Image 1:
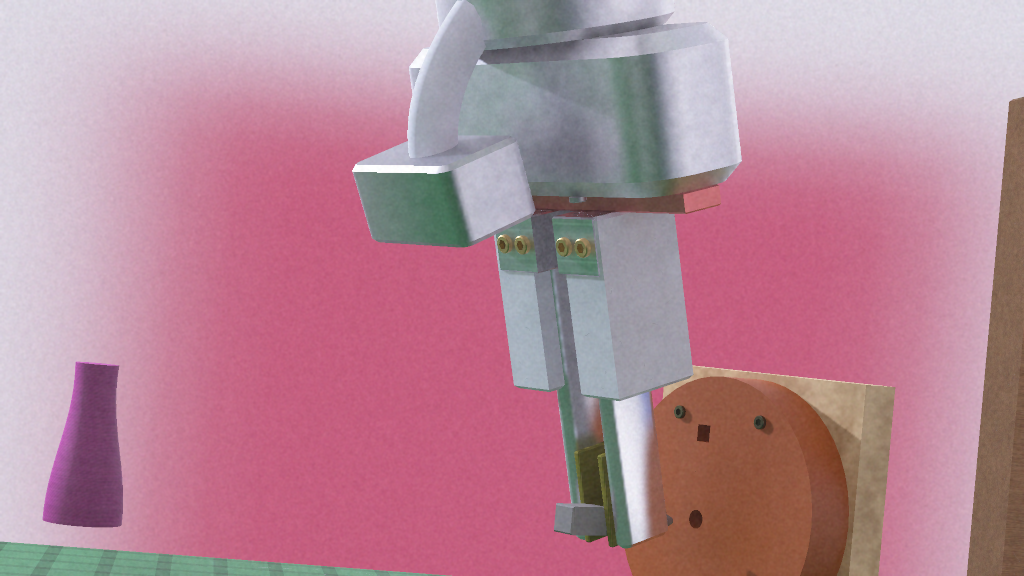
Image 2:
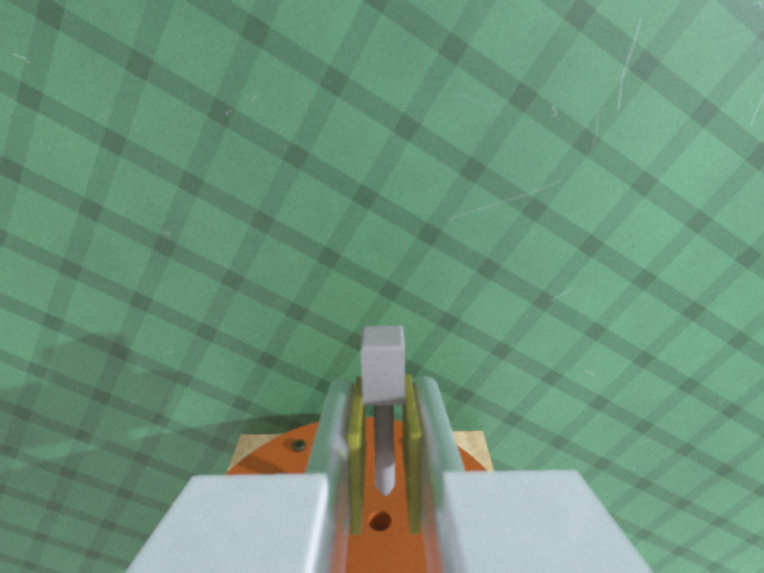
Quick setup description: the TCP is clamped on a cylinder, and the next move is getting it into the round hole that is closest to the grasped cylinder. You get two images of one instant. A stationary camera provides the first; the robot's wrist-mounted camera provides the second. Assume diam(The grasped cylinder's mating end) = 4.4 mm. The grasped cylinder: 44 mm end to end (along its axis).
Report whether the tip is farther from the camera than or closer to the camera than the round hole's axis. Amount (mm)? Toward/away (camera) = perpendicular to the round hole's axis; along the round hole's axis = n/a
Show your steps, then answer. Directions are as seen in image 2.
Image 2: tip at x=385, y=491, round hole at x=379, y=520
Image 1: tip at x=670, y=520, round hole at x=695, y=519
Let g be the gap along the axis, d the offset away from image 2's camera, and s the offset to the right in image 2
s ≈ 1.4 mm
In image 2 it looks 6.2 mm out along the axis: 0.6 g + 0.8 d - 0.01 s = 6.2
In image 1 it looks 0.6 mm across the axis (down is positive): 0.99 d - 0.11 s = 0.6
Solving: g = 9.3 mm, d = 0.8 mm
Answer: 0.8 mm farther
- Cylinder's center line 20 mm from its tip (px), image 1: x=622, y=520
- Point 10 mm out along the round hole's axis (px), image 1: x=672, y=518
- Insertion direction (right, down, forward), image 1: [0.76, 0.08, 0.64]
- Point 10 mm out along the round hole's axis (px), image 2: x=379, y=492
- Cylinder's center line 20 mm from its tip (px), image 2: x=384, y=427
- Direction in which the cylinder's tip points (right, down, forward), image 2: [0.01, 0.90, 0.44]
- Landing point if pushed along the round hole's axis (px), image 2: x=385, y=517
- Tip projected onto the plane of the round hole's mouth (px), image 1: x=692, y=521

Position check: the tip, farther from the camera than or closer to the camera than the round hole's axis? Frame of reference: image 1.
Farther

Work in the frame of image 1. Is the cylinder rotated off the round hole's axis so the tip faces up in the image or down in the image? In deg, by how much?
0°
